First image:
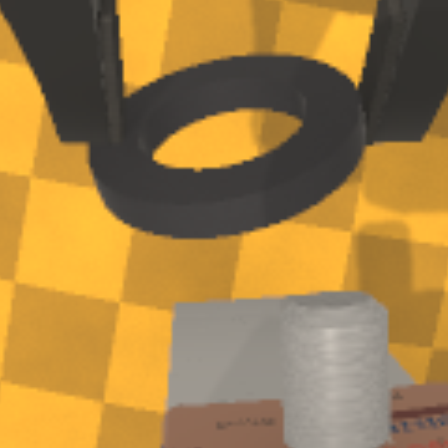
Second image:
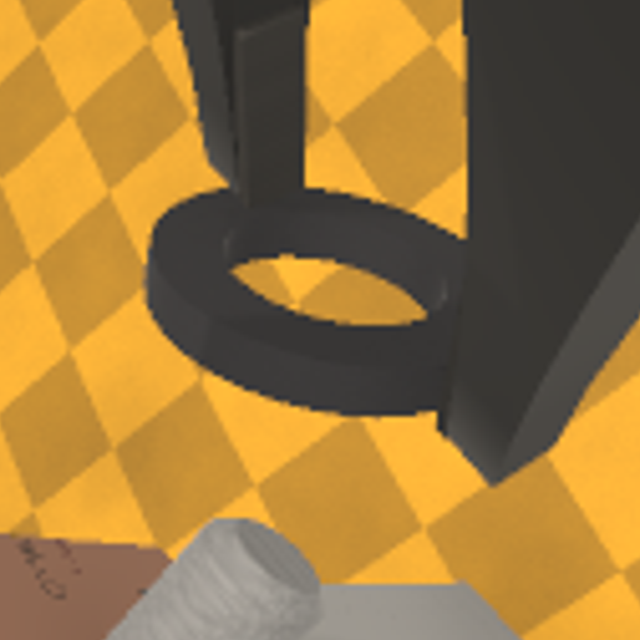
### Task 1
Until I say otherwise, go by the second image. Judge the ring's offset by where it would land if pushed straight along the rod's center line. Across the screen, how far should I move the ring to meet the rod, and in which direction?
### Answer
11 mm to the right

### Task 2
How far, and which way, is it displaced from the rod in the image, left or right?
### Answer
11 mm left

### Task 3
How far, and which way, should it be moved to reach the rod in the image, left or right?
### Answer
11 mm right

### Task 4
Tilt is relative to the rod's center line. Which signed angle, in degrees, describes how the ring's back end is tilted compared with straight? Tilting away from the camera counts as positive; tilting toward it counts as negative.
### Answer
-22°

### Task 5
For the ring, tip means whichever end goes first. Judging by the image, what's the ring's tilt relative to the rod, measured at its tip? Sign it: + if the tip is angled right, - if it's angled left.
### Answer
22°

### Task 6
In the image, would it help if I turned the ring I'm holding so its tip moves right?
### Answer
No

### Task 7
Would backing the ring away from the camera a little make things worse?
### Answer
Yes
